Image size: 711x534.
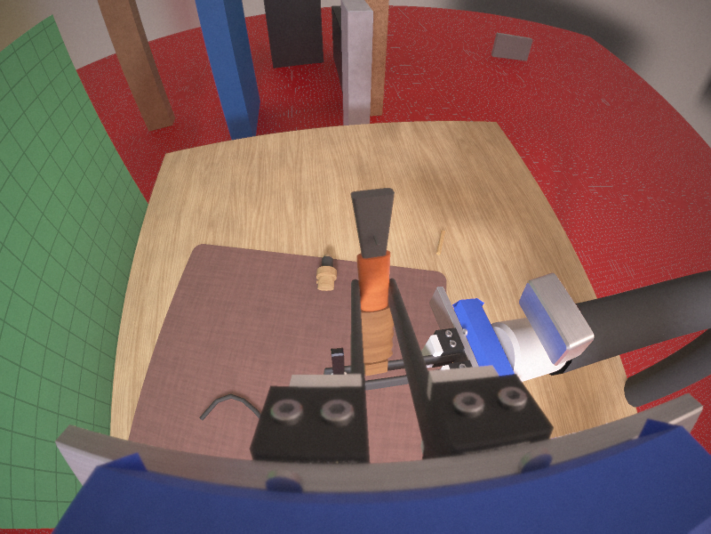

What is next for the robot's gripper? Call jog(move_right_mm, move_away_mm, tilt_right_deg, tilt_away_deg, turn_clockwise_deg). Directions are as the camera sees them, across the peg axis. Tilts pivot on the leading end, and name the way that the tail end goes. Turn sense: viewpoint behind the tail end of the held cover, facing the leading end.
jog(-19.1, 9.4, 4, -7, 2)
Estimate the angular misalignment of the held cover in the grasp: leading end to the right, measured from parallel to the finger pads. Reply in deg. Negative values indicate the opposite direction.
2
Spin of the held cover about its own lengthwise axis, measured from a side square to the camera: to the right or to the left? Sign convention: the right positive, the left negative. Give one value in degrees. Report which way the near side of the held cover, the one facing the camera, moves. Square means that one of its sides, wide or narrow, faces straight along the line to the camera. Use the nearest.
12
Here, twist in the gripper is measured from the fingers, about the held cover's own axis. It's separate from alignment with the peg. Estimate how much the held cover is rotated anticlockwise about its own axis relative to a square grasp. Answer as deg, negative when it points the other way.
9
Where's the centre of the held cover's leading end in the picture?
(374, 366)
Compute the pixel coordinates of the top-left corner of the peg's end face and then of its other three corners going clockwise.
(330, 348), (342, 347), (343, 354), (331, 355)
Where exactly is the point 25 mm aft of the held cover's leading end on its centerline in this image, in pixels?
(374, 335)
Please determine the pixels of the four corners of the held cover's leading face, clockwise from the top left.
(362, 361), (383, 357), (387, 372), (365, 376)
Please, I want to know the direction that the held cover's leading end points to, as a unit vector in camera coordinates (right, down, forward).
[0.05, 0.77, 0.63]
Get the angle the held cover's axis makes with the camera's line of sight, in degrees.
34
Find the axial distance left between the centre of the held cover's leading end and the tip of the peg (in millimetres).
2.2
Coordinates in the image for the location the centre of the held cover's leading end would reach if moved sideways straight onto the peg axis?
(337, 349)
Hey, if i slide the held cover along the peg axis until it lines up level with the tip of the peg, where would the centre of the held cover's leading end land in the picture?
(374, 368)
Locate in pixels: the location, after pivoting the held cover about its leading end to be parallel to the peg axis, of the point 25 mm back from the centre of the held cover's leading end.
(378, 341)
